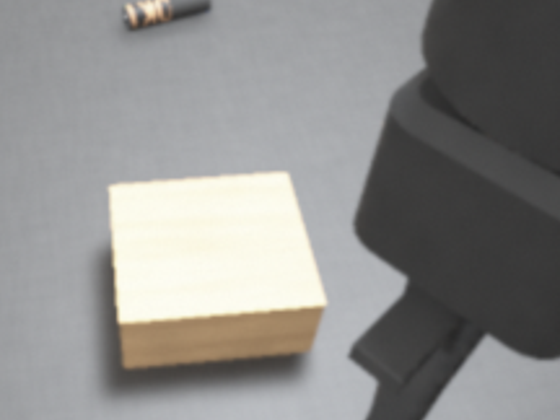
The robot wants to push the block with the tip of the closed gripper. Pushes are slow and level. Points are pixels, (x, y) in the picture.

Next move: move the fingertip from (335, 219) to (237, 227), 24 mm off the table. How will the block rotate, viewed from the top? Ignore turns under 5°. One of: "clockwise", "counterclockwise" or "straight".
counterclockwise

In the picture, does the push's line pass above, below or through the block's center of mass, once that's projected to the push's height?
Above it

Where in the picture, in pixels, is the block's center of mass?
(208, 266)

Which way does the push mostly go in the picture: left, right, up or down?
left
